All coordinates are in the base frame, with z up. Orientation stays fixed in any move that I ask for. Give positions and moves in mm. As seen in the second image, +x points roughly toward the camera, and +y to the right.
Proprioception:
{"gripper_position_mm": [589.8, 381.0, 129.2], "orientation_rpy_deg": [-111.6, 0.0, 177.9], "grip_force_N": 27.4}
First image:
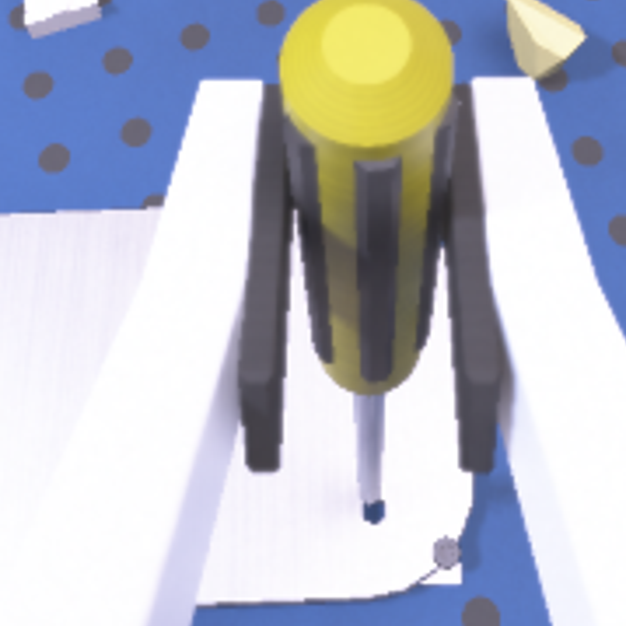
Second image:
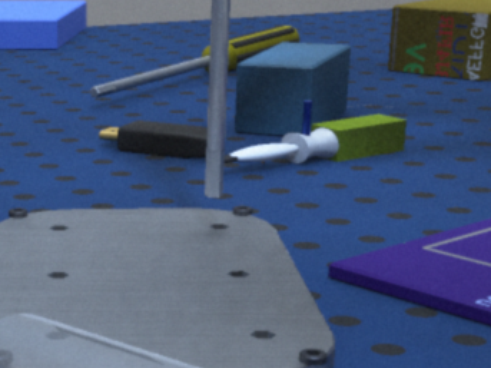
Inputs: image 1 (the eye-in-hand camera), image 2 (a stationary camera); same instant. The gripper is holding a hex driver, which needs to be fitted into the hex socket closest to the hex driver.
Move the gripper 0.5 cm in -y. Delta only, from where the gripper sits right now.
[0.0, -5.0, 0.0]
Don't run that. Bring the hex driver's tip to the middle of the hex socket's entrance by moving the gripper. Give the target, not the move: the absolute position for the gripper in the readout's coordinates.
[589.3, 382.5, 122.5]
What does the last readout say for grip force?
27.4 N
